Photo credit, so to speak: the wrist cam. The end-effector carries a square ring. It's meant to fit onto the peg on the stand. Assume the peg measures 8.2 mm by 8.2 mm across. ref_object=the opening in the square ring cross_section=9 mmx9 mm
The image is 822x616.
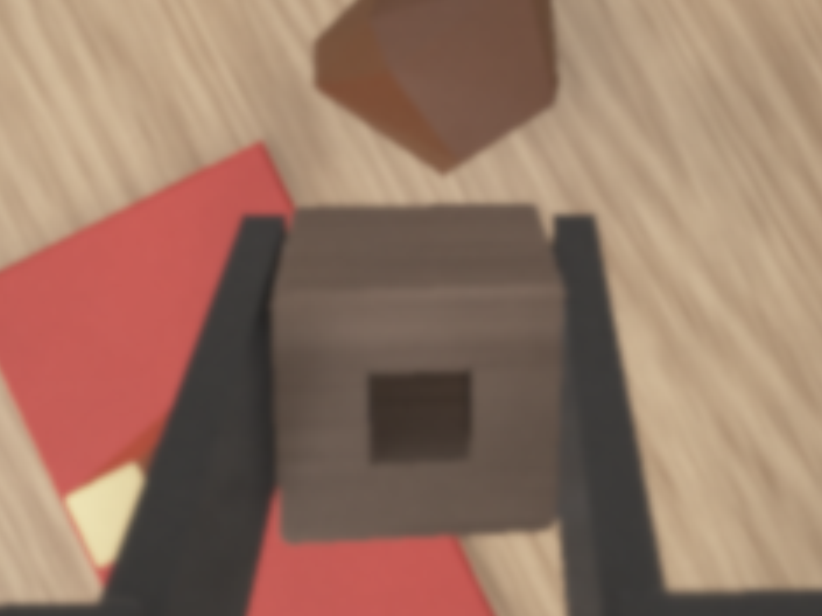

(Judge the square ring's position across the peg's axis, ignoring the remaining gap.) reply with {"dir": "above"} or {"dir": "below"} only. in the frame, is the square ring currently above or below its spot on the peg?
{"dir": "above"}
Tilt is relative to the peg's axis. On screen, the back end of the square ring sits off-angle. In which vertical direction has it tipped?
Down
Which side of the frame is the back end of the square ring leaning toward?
Right
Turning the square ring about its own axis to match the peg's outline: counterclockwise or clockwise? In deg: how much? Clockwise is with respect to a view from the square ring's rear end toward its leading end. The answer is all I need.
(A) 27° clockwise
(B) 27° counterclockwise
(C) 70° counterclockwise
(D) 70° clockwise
B
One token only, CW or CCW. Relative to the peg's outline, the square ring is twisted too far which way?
CW
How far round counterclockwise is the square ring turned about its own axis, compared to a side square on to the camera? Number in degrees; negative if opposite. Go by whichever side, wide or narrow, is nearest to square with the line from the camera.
-2
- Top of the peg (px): (116, 514)
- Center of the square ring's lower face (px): (416, 315)
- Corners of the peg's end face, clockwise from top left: (65, 498), (134, 462), (166, 530), (97, 567)
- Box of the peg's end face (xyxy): [65, 462, 166, 567]
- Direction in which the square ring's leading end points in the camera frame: [-0.12, -0.26, 0.96]
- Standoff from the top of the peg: 10.7 mm
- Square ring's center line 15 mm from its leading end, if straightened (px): (408, 339)
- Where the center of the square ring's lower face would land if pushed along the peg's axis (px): (420, 301)
